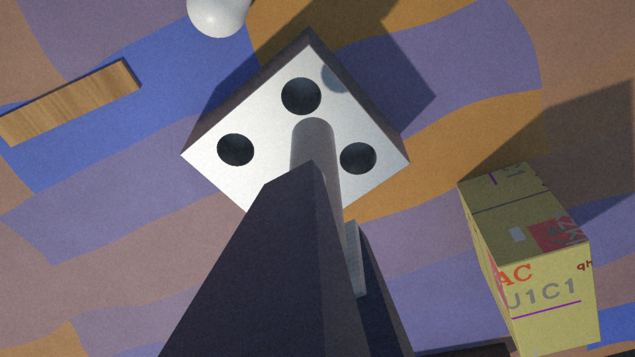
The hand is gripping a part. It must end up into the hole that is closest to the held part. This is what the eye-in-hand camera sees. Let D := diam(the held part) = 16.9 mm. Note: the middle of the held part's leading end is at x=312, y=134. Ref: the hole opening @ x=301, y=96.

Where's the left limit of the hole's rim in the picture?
x=281, y=96

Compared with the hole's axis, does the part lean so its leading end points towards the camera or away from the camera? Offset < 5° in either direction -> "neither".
neither

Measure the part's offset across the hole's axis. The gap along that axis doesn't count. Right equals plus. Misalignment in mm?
5.3 mm

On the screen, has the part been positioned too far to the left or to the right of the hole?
It has been positioned too far to the right.

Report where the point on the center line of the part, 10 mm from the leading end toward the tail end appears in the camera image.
x=313, y=146

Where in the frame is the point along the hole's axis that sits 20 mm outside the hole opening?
x=300, y=115

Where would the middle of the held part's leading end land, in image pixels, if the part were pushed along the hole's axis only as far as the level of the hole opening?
x=312, y=112

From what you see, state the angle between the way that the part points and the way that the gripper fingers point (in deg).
2

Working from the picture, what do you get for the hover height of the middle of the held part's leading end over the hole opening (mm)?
22.2

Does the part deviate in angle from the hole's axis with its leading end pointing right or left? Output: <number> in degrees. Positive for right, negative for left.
-1

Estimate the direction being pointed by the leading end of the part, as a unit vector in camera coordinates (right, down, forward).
[-0.02, -0.51, 0.86]

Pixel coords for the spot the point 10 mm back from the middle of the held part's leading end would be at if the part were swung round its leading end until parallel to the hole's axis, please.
x=312, y=146

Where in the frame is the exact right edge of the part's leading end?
x=329, y=135

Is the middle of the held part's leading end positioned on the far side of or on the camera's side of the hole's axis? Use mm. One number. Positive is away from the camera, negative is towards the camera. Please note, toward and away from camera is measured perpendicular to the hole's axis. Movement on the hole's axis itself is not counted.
7.0
